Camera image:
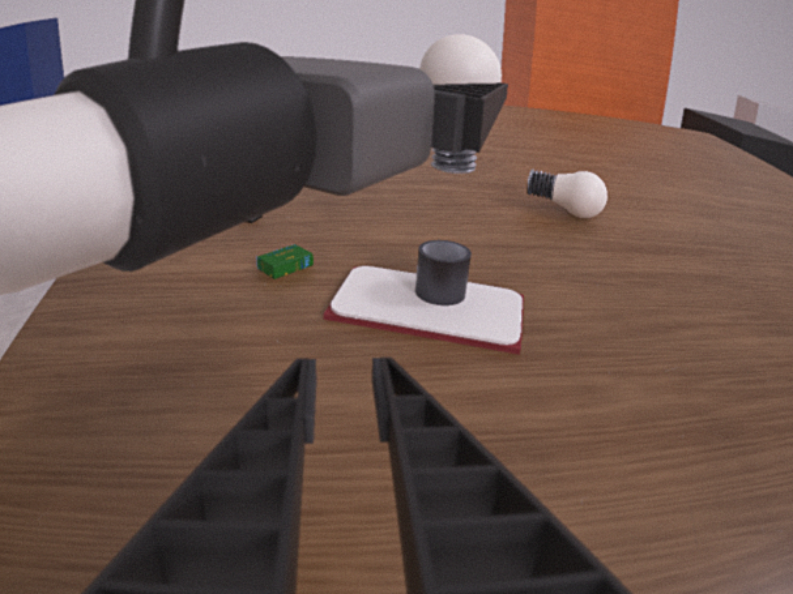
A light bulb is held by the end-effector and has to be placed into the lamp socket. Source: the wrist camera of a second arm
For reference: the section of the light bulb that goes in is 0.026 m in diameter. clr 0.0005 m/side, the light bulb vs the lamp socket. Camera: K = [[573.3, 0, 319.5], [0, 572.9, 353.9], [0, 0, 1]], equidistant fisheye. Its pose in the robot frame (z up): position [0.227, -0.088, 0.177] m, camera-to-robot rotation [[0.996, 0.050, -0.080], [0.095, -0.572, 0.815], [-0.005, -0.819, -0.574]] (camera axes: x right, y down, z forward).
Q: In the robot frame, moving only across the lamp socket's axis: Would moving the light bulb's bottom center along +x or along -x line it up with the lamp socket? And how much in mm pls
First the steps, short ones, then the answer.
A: Move right ≈ -0.1 mm, along [0.99, -0.14, 0.00]
Move to the far side ≈ -0.2 mm, along [0.14, 0.99, 0.00]
x: -0.1 × 0.99 + -0.2 × 0.14 = -0.1 mm
Answer: -x, 0.1 mm

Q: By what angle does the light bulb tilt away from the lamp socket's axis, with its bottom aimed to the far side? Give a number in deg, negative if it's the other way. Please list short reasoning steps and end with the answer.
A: If it were straight, the light bulb would be seen about 74° from end-on
It's seen about 74° from end-on
Its tail end leans 74 - 74 = 0°
Answer: 0

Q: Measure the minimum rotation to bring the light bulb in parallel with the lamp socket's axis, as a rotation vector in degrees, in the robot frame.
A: [0, 0, 0]

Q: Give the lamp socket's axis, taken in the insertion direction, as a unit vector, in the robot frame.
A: [0.00, 0.00, -1.00]
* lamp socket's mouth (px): (445, 250)
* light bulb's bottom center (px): (453, 167)
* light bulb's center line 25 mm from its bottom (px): (456, 125)
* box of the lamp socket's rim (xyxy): [422, 241, 467, 260]
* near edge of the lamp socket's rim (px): (444, 259)
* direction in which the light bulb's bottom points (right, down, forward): [0.00, 0.82, 0.57]
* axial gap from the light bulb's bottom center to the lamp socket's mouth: 52.1 mm
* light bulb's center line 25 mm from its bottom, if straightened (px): (456, 125)
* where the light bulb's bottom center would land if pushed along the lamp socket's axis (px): (445, 250)
